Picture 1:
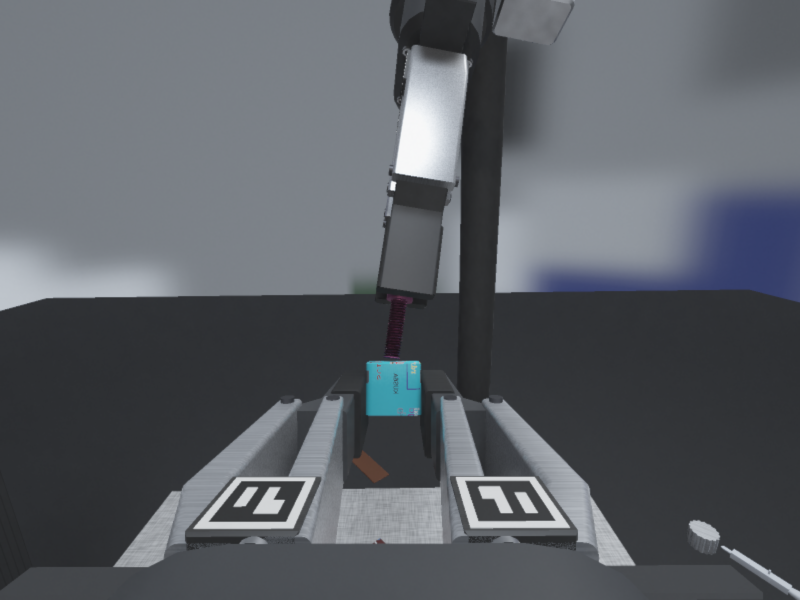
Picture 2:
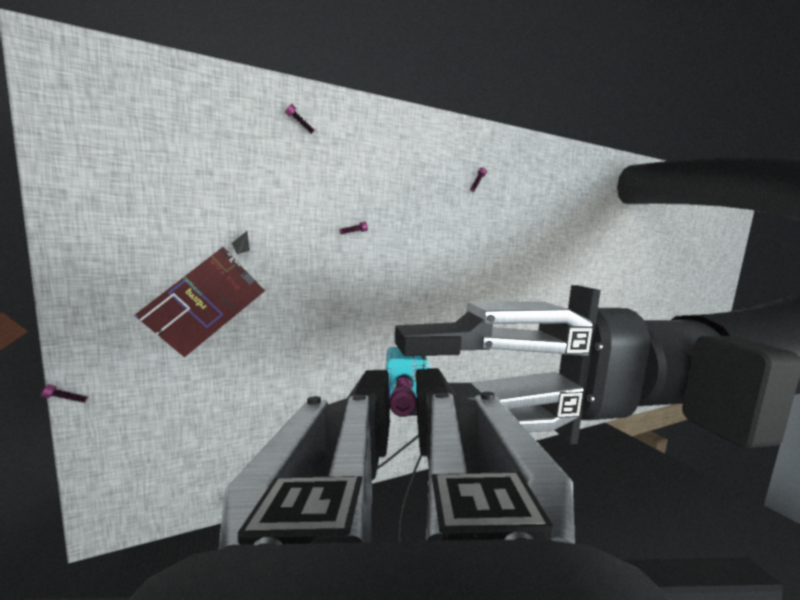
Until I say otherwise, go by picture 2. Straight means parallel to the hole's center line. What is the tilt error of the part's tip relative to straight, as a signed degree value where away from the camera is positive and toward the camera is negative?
+8.3°
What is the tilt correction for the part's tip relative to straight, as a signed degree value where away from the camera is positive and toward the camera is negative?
-8.3°
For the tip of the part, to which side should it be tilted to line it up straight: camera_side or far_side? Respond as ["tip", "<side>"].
["tip", "camera_side"]
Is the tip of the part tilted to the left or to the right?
The tip is tilted to the right.
